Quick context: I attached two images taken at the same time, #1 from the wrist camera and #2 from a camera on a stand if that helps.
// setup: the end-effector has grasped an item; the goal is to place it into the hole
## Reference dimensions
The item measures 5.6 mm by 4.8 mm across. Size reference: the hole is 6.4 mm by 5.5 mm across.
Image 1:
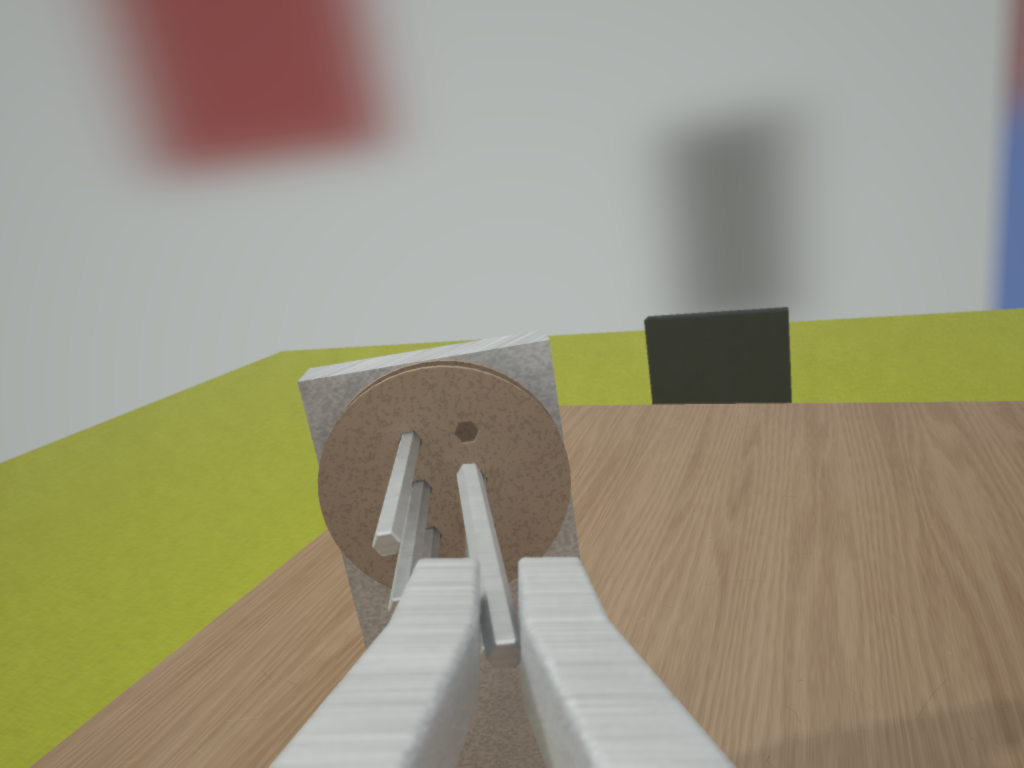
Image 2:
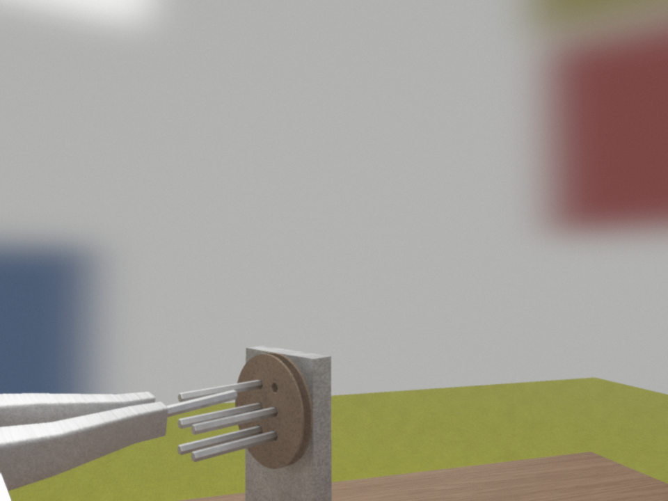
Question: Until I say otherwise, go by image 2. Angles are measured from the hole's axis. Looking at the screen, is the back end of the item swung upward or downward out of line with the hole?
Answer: downward

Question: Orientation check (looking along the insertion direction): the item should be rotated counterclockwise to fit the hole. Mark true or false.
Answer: True

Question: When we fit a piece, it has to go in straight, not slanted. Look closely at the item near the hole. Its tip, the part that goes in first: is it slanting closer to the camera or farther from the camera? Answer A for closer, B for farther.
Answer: B

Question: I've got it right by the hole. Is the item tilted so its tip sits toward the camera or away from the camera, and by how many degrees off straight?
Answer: Tip away from the camera, 4°

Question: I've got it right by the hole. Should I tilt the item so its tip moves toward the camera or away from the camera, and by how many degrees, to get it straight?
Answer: Tip toward the camera, 4°

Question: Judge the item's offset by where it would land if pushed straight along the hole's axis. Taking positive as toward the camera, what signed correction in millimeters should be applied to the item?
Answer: -0.7 mm

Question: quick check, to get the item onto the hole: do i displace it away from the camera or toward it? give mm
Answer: away from the camera, 0.7 mm

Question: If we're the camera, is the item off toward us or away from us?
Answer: toward us
